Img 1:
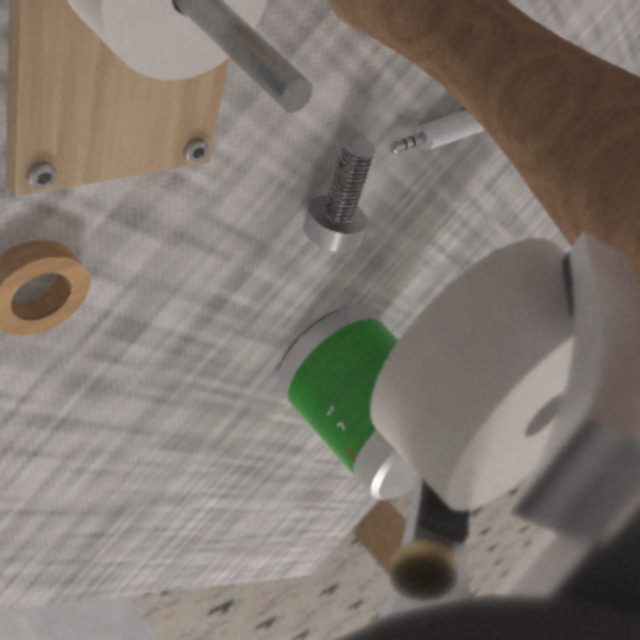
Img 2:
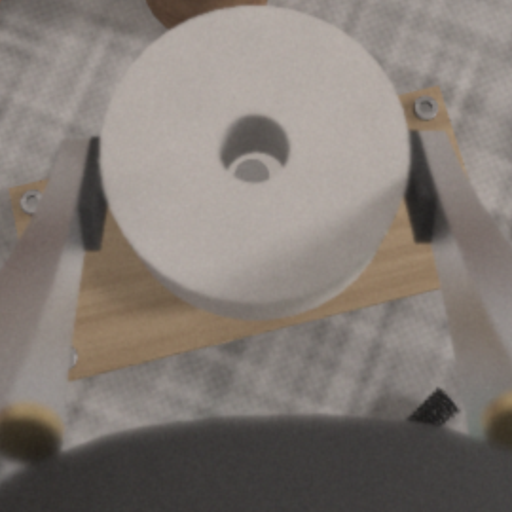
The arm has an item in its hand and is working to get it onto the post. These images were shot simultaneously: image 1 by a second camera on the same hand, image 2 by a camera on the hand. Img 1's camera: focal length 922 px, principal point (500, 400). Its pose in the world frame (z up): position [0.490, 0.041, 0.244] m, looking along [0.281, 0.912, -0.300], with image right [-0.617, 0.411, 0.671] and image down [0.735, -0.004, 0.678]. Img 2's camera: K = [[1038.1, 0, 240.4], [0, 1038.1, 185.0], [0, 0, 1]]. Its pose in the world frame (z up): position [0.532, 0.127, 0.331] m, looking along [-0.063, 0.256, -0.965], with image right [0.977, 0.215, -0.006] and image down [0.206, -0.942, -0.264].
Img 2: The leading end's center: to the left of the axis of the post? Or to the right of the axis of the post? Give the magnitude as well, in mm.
0.3 mm right
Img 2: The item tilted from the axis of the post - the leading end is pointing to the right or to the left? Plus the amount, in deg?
1° right
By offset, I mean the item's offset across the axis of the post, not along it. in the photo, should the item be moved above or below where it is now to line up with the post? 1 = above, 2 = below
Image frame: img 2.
1
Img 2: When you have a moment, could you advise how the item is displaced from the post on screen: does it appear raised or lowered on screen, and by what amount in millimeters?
Lowered, 19.8 mm
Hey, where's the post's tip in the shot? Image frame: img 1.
(296, 96)
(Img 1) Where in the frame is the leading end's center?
(469, 340)
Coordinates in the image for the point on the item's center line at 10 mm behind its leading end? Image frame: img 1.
(515, 384)
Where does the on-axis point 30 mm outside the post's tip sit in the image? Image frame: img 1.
(399, 193)
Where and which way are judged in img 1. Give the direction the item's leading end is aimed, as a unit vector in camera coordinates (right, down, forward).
[-0.68, -0.66, 0.32]
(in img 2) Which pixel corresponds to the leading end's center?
(256, 183)
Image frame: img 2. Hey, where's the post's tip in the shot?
(251, 175)
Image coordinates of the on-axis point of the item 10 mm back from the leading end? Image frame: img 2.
(254, 163)
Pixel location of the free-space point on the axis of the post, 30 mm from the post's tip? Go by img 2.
(252, 129)
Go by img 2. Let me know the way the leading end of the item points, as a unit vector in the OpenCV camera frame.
[0.03, 0.26, 0.97]
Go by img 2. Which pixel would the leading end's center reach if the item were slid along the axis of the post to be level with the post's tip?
(253, 271)
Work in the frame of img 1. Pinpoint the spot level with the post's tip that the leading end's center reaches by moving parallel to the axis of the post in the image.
(212, 84)
